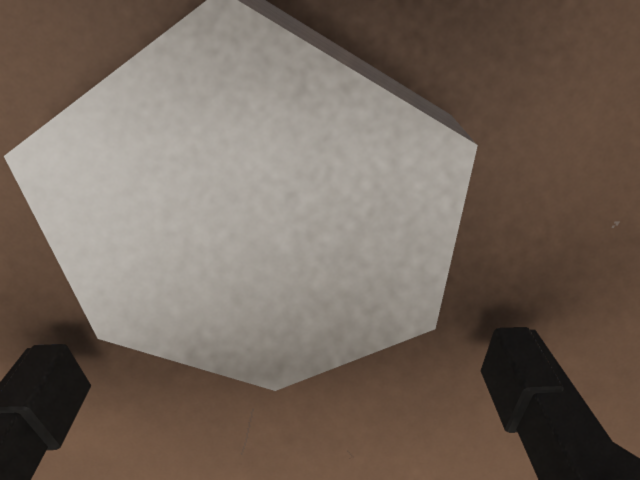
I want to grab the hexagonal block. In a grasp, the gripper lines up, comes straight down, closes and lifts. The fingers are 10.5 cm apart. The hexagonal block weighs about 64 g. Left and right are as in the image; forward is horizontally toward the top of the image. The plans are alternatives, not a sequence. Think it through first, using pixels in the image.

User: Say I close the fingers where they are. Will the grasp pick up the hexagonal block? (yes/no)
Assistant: Open fingertips: (80, 365) and (486, 350)
Their height above the table: 0.9 cm
Way in: clear.
The fingers overlap it by 0.6 cm from their tips.
They meet a corner or a slope.
That's too steep for friction to hold.
Answer: no

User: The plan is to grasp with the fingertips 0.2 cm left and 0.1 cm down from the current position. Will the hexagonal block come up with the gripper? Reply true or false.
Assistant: Open fingertips: (76, 362) and (478, 347)
Their height above the table: 0.8 cm
Way in: clear.
The fingers overlap it by 0.7 cm from their tips.
They meet a corner or a slope.
That's too steep for friction to hold.
Answer: false
